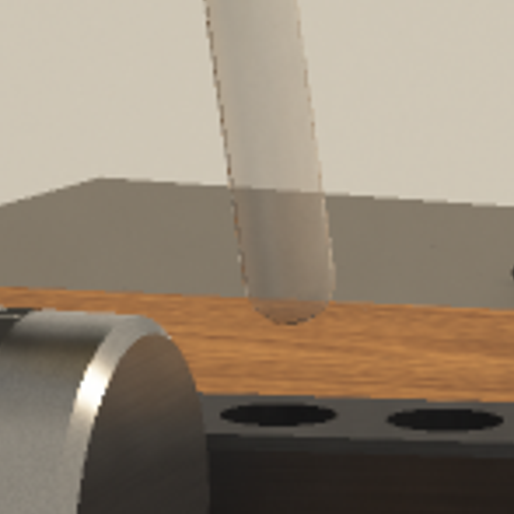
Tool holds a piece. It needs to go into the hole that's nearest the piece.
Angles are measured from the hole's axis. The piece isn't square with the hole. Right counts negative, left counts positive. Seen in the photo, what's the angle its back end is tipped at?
7.7°
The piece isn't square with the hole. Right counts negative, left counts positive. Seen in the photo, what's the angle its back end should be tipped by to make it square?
-7.7°
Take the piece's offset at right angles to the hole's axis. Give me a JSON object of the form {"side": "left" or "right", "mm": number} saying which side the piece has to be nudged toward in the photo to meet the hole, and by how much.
{"side": "left", "mm": 2.2}
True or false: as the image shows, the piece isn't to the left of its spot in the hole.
True
